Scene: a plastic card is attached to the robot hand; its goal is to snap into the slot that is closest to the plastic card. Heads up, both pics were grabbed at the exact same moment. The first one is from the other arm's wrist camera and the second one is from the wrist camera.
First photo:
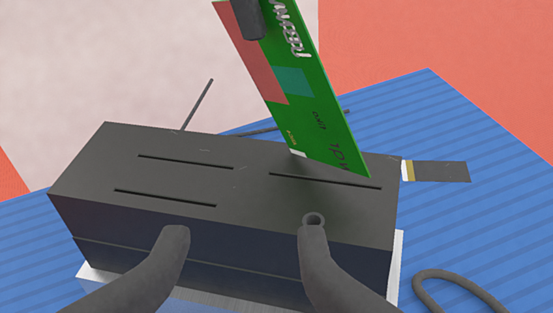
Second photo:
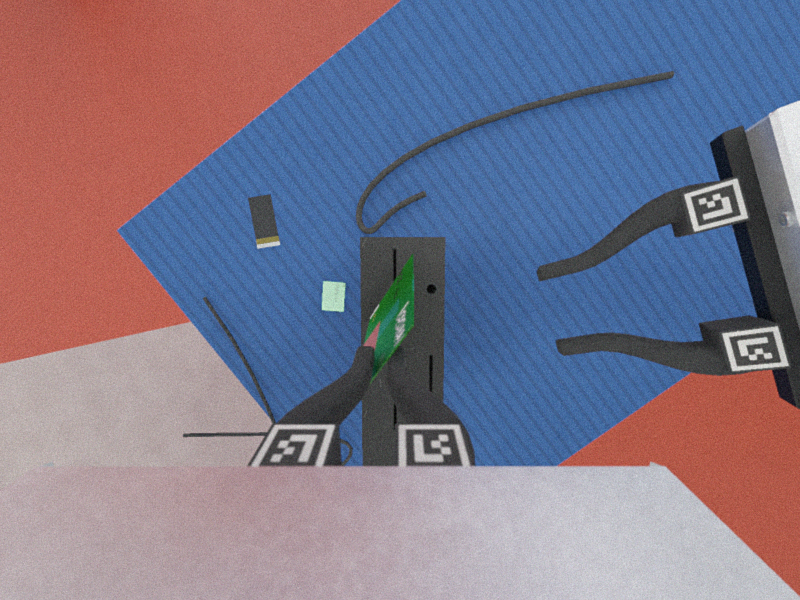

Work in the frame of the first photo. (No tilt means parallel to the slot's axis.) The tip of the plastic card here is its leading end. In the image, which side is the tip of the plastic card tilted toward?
Right
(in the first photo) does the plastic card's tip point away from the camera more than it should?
no
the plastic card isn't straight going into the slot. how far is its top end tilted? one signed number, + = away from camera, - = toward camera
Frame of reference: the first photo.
+6°
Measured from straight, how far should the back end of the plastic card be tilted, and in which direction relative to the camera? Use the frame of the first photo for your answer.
6°, toward the camera
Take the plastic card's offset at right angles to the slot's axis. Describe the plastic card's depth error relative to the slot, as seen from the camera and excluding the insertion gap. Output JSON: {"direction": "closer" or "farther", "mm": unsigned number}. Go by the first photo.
{"direction": "farther", "mm": 2}
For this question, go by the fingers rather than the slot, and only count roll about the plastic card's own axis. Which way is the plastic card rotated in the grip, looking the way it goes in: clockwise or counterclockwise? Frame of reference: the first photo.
clockwise
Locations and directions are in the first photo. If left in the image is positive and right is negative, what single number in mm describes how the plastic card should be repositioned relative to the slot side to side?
+2 mm
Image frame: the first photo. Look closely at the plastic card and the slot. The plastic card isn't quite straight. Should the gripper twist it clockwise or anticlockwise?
anticlockwise
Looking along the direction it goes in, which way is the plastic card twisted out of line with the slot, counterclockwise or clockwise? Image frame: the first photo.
It's twisted 32° clockwise out of line.
